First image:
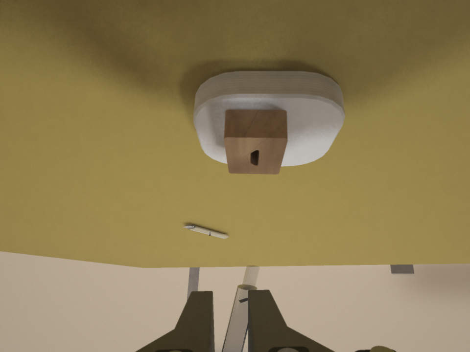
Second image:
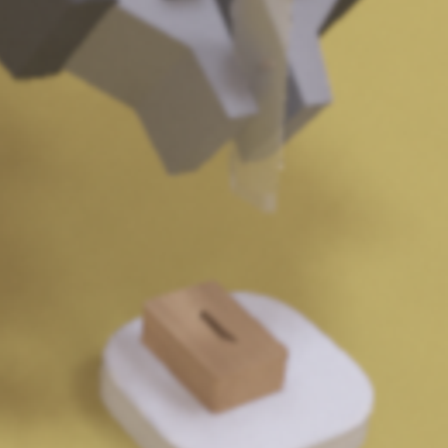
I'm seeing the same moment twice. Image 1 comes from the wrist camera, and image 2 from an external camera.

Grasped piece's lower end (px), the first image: [252, 266]
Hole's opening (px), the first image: [254, 158]
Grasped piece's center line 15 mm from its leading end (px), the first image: [237, 330]
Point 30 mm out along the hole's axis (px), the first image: [252, 278]
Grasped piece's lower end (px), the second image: [251, 200]
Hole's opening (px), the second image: [215, 326]
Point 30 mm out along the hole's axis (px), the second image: [236, 169]
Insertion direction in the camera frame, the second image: [-0.10, 0.90, 0.43]
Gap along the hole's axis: 26.9 mm
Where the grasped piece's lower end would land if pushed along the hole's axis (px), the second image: [231, 342]
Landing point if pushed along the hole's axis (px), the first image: [254, 165]
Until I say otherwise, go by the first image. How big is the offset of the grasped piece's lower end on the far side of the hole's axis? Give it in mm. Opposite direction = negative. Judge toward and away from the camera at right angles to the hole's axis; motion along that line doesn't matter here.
+4.5
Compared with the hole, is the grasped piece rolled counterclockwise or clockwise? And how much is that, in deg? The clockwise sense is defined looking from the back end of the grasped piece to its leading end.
Counterclockwise, 18°
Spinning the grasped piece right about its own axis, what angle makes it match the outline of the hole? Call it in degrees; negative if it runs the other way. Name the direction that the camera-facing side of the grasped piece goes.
+18
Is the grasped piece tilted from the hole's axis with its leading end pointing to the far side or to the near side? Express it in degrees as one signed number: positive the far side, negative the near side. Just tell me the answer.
-10
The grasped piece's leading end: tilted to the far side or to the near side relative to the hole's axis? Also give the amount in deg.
Near side, 10°
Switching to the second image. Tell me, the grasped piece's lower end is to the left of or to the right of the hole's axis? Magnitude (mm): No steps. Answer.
Right, 2.9 mm
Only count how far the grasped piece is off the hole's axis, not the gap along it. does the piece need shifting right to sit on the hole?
no
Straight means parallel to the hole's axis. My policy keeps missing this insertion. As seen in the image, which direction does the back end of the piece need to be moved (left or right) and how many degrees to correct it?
Right, 3 degrees
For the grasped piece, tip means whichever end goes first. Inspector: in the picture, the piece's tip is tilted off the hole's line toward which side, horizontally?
Right
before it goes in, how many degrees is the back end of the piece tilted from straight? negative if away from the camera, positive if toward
+16°
